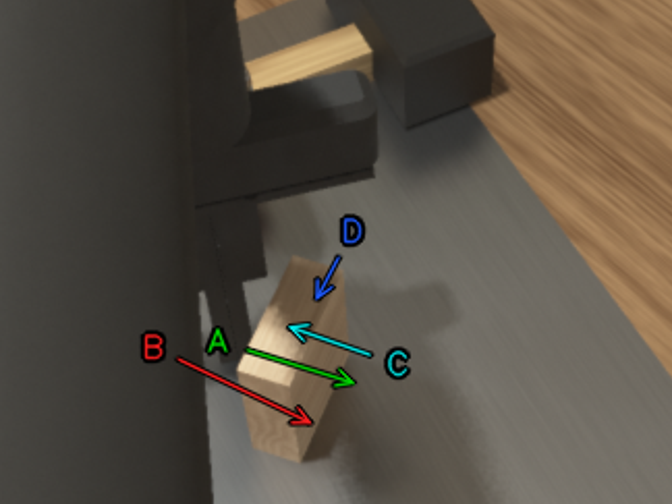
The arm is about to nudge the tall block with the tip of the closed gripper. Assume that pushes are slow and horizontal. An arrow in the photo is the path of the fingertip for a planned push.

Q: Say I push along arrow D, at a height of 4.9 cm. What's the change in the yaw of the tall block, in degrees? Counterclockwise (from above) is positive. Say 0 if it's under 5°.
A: 0

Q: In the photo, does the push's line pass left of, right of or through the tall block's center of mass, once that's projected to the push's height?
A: Through it

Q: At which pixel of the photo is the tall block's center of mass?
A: (296, 361)

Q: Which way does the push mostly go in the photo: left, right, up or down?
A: down
